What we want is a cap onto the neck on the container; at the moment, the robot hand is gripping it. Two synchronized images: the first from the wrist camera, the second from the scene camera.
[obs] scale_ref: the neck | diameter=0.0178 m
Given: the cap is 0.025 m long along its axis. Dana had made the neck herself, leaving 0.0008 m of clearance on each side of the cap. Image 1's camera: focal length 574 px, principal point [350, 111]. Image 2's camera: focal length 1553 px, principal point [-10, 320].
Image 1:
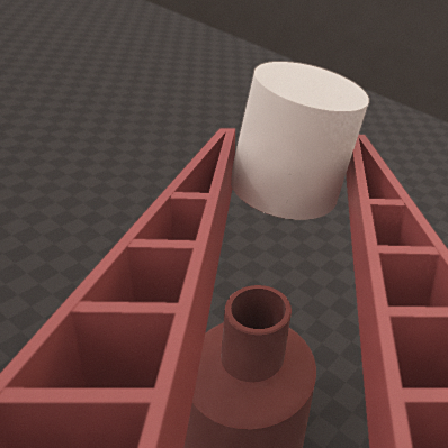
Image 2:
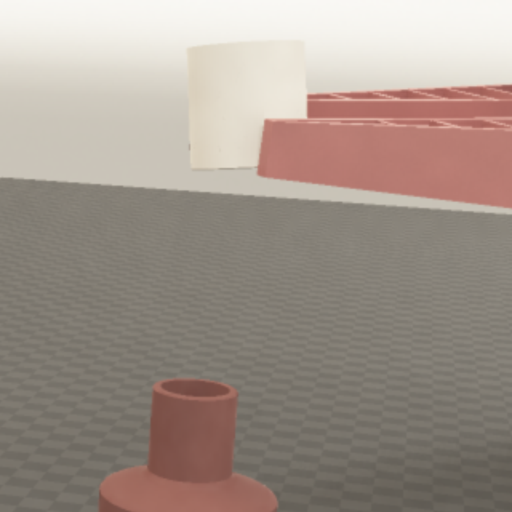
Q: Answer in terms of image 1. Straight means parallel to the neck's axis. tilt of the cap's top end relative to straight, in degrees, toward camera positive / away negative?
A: -3°
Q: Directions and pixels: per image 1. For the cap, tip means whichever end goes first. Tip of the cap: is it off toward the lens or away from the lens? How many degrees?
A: Toward the lens, 3°
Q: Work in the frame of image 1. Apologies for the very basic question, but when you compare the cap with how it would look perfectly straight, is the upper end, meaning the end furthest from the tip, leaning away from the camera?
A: Yes
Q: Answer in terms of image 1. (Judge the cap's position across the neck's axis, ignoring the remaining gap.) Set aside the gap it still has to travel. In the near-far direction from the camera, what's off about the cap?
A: It's too near the camera.
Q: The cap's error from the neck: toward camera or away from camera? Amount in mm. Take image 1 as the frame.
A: Toward camera, 10.2 mm.
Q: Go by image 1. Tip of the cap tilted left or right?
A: Left
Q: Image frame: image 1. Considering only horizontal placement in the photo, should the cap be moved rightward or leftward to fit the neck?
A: It should be moved leftward.
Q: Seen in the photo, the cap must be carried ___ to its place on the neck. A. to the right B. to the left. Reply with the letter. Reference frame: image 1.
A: B
